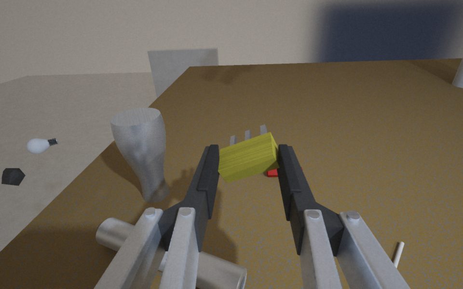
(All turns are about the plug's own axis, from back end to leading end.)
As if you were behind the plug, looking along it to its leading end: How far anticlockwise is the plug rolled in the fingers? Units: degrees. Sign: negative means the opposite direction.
+24
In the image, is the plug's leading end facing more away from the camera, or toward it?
Away
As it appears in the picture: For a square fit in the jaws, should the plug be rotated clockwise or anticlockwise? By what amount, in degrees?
24 degrees clockwise
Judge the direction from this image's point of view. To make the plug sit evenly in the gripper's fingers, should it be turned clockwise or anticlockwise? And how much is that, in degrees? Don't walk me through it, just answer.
24 degrees clockwise
